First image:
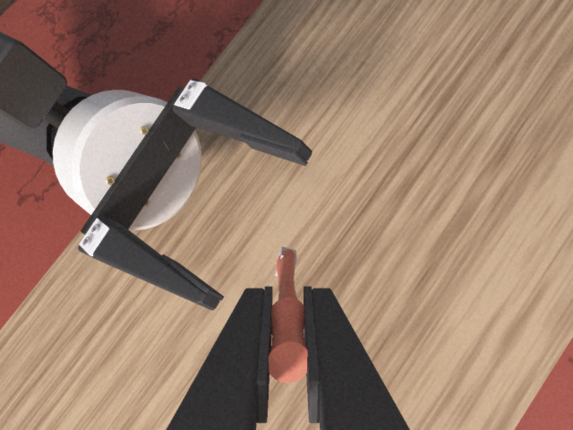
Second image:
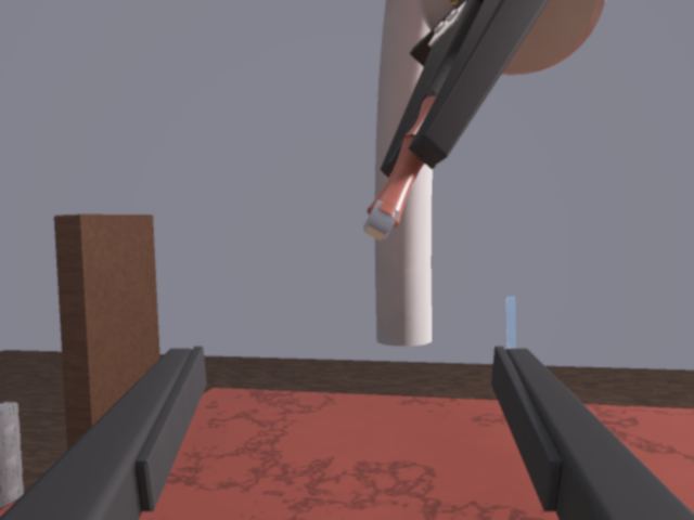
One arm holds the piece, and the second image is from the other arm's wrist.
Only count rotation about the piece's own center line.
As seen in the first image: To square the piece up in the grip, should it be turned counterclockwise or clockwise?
counterclockwise
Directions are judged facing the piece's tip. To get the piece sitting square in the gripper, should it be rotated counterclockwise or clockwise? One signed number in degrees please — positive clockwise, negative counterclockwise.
16
